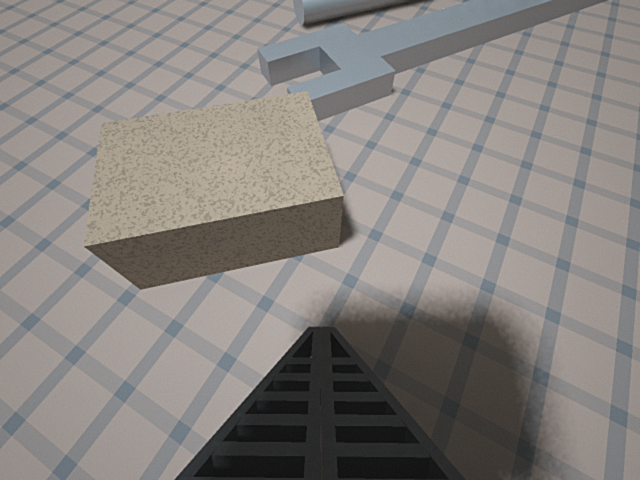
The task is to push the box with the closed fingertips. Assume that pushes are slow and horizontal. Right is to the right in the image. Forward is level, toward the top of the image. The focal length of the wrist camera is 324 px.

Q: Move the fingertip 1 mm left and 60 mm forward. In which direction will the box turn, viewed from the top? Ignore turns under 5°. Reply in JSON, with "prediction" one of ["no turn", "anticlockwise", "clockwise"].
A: {"prediction": "anticlockwise"}
